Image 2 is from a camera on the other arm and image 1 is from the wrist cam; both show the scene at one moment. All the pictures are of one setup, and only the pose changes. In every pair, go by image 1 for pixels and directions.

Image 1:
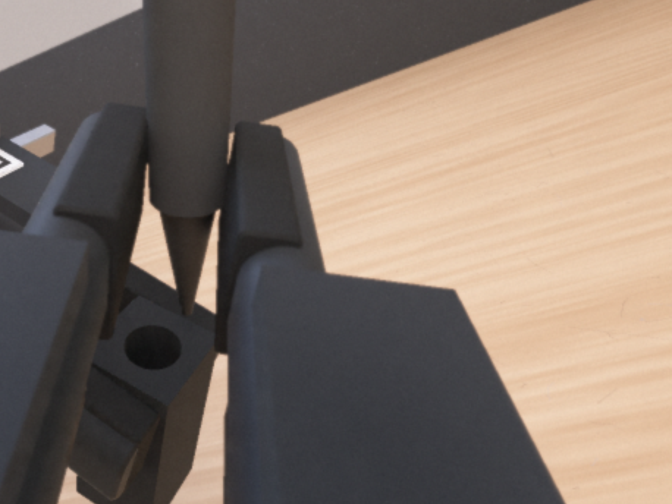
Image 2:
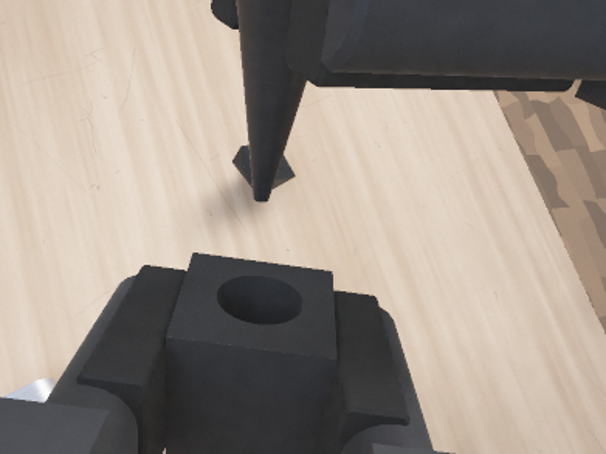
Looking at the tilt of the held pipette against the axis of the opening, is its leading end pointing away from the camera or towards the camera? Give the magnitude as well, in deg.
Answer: 3.2° towards
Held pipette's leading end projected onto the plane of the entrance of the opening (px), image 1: [180, 354]
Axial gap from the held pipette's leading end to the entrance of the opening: 13 mm

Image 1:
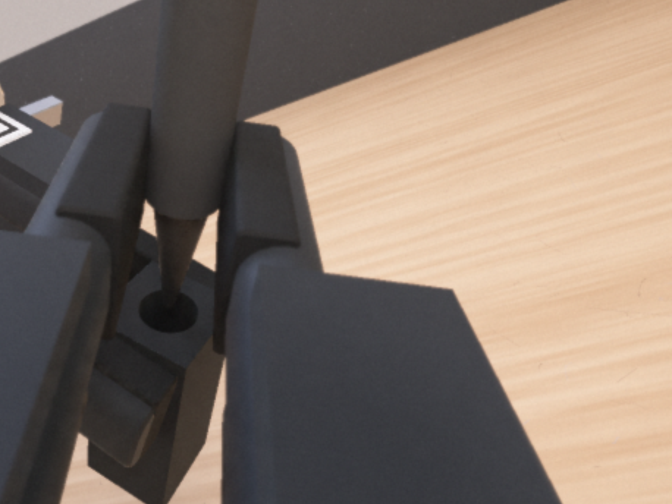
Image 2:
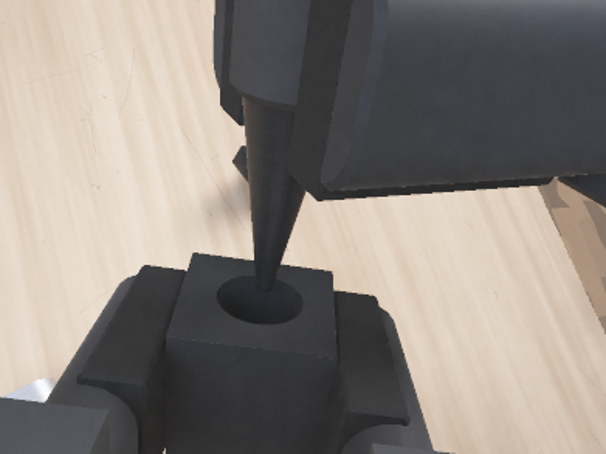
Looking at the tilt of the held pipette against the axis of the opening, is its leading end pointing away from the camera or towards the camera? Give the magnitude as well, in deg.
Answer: 0.0°
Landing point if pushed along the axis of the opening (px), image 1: [167, 311]
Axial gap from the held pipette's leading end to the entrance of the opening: 2 mm

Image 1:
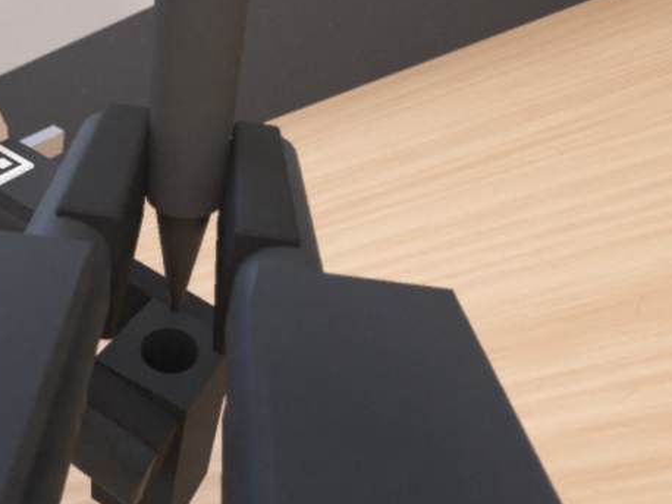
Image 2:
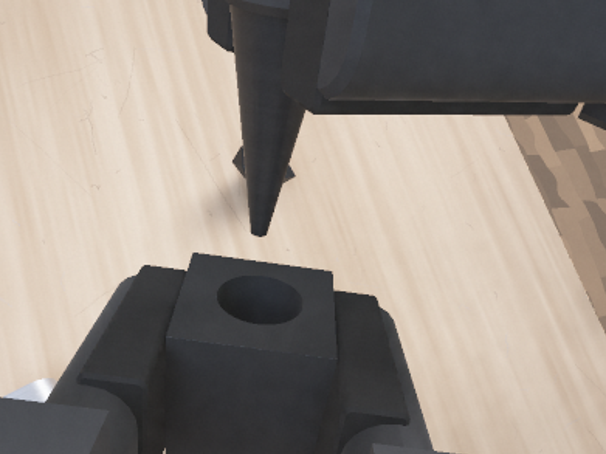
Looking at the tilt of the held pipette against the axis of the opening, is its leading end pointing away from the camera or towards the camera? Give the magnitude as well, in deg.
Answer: 1.5° towards
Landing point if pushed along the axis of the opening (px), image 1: [170, 344]
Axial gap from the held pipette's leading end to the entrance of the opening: 11 mm
